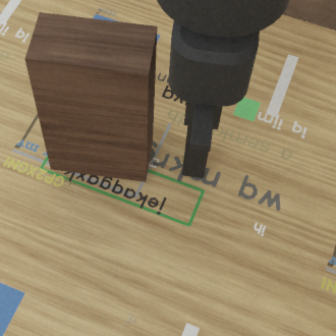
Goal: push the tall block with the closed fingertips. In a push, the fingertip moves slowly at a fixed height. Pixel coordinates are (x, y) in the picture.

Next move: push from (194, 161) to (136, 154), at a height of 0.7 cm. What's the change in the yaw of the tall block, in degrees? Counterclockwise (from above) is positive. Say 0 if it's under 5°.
0

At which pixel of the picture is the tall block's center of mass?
(98, 105)

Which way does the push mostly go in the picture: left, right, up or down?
left
